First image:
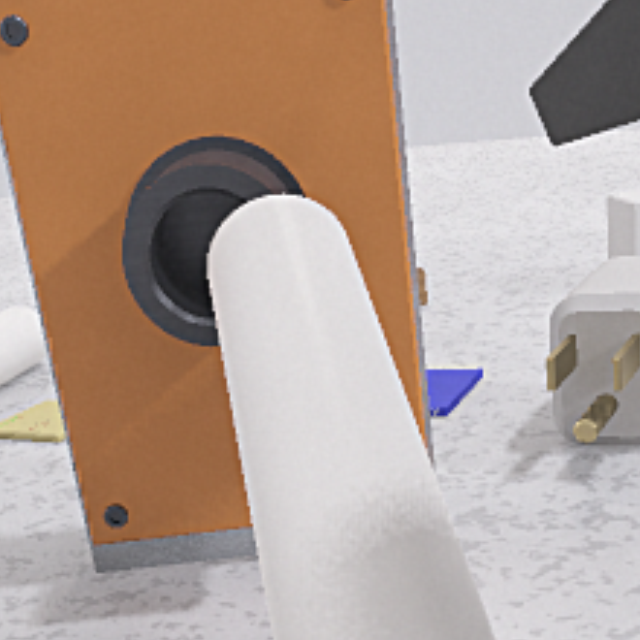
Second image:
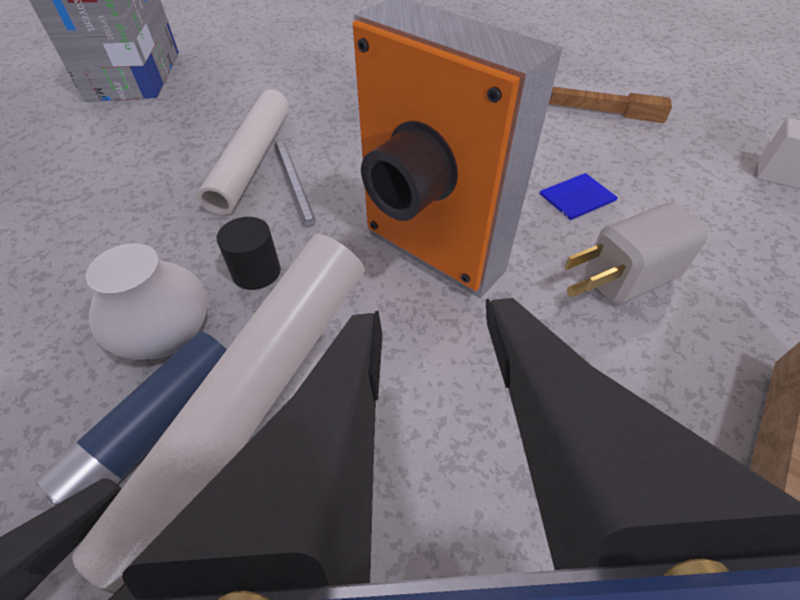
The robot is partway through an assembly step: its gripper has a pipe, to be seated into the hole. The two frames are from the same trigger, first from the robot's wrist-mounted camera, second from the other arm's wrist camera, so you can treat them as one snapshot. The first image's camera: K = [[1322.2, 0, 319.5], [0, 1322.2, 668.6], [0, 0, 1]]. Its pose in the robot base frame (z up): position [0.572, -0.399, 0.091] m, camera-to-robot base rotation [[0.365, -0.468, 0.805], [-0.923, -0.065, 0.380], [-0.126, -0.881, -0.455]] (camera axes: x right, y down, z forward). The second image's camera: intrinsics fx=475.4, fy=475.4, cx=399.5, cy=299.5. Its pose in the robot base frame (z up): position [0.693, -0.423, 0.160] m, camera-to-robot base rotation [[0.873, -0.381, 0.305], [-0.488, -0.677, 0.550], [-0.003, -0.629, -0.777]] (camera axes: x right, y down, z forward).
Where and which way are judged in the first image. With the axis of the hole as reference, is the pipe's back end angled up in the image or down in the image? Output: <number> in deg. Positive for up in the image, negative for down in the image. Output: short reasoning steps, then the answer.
Tip at [279, 265]
50 mm back along its center line: [342, 496]
If it were straight, that would be at [260, 371]
The difference has a component of 132.5 px down in the image
At about 10.51 px/mm, that's 132.5 / 10.51 = 12.6 mm
Its back end leans asin(12.6 / 50) = 15° that way, so its tip points up in the image
Answer: -15

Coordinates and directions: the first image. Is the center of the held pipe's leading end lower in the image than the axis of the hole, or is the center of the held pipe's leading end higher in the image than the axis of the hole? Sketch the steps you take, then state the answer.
Tip at [279, 265], hole at [210, 258]
Gap along the axis ≈ 36.7 mm
Pushed straight in, it lands at [288, 218]
Its miss has a component of 39.8 px up in the image
Scale that way ≈ 6.99 px/mm
Offset = 39.8 / 6.99 = 5.7 mm
Answer: Higher

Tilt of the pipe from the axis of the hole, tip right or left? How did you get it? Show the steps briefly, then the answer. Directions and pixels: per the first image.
Tip at [279, 265]
50 mm back along its center line: [342, 496]
If it were straight, that would be at [260, 371]
The difference has a component of 81.1 px right
At about 10.85 px/mm, that's 81.1 / 10.85 = 7.5 mm
Its back end leans asin(7.5 / 50) = 9° that way, so its tip points left
Answer: Left

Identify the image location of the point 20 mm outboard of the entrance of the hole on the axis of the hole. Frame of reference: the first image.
[198, 285]

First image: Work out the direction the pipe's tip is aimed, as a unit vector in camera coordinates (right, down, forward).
[-0.14, -0.66, 0.73]

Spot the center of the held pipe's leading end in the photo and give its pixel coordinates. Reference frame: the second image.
[338, 254]

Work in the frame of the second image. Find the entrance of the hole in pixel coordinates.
[389, 187]

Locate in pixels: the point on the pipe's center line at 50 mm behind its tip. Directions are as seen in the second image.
[230, 404]

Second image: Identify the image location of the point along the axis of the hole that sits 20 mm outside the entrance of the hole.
[348, 217]

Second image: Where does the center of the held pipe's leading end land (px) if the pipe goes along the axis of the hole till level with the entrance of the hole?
[417, 192]
